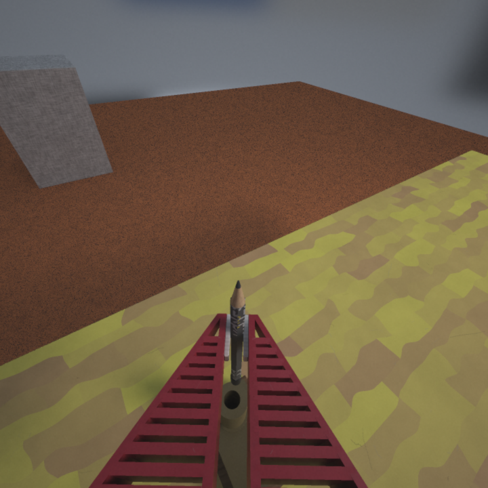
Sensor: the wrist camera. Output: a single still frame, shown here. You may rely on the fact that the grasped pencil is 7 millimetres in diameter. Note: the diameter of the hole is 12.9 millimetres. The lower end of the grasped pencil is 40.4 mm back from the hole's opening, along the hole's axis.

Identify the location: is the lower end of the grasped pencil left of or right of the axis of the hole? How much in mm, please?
2.3 mm right
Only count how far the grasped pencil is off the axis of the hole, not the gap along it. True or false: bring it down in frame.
True
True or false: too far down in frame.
False
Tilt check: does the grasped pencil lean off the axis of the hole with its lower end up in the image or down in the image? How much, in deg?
0°
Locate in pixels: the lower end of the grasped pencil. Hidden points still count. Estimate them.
(235, 380)
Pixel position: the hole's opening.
(232, 399)
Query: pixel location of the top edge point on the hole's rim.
(232, 390)
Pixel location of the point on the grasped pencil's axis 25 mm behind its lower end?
(236, 366)
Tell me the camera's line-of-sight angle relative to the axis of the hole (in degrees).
13
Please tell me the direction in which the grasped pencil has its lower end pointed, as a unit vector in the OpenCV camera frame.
[-0.03, 0.72, 0.70]
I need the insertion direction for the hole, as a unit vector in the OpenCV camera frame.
[-0.04, 0.72, 0.70]
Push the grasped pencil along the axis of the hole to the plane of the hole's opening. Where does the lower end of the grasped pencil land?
(235, 397)
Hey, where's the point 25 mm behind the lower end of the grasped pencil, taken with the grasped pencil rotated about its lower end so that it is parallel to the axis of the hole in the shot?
(236, 366)
